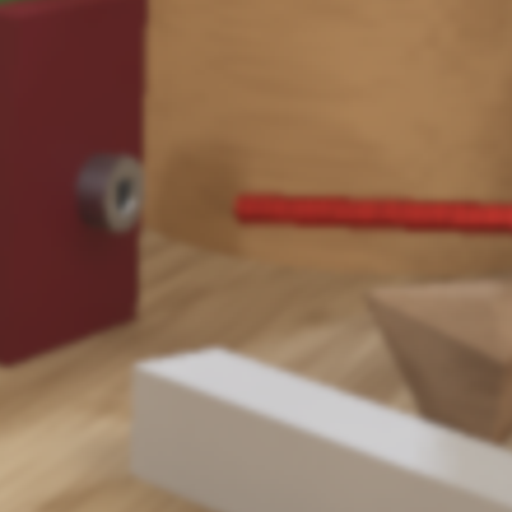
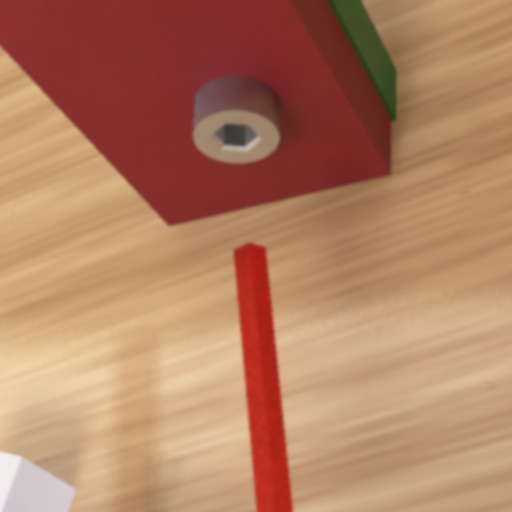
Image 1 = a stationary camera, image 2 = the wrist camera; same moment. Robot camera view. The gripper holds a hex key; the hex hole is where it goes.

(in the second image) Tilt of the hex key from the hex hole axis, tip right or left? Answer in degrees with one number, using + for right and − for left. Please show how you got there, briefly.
Tip at x=249, y=252
20 mm back along its center line: x=265, y=413
If it were straight, that would be at x=243, y=427
The difference has a component of 20.9 px right
At about 9.9 px/mm, that's 20.9 / 9.9 = 2.1 mm
Its rear end leans asin(2.1 / 20) = 6° that way, so its tip points left
Final answer: -6
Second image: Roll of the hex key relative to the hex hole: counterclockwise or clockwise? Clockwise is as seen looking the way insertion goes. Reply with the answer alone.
clockwise
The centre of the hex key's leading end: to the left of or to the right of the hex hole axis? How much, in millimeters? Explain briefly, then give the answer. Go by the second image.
Tip at x=249, y=252, hex hole at x=236, y=137
Gap along the axis ≈ 14.9 mm
Pushed straight in, it lands at x=254, y=132
Its miss has a component of 17.7 px right
Scale that way ≈ 9.06 px/mm
Offset = 17.7 / 9.06 = 2.0 mm
Final answer: right, 2.0 mm
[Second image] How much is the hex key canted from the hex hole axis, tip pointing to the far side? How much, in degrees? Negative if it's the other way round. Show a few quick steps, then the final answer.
If it were straight, the hex key would be seen about 60° from end-on
It's seen about 52° from end-on
Its rear end leans 60 - 52 = 8° to the near side, so its tip points to the far side
Final answer: 8
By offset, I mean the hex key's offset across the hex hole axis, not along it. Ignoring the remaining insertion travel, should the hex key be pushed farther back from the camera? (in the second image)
Yes.
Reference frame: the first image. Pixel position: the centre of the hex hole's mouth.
x=125, y=194
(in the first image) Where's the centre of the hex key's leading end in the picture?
x=238, y=208
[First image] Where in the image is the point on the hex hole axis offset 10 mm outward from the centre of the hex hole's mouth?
x=194, y=206
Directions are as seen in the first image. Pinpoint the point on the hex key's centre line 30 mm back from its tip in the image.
x=481, y=218
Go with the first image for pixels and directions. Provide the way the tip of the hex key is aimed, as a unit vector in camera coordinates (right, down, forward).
[-0.86, 0.01, 0.52]
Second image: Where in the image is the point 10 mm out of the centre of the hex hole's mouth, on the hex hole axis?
x=232, y=217
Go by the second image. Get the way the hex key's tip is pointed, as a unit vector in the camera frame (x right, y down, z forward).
[-0.06, -0.91, 0.41]
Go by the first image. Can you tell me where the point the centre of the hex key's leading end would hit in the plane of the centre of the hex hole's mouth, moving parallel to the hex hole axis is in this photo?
x=134, y=191
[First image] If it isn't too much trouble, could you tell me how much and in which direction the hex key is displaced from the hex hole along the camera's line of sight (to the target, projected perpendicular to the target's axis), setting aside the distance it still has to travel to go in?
2.1 mm away from the camera
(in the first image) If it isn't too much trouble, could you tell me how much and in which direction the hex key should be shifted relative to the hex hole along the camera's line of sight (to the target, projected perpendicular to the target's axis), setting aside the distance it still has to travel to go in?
2.1 mm toward the camera
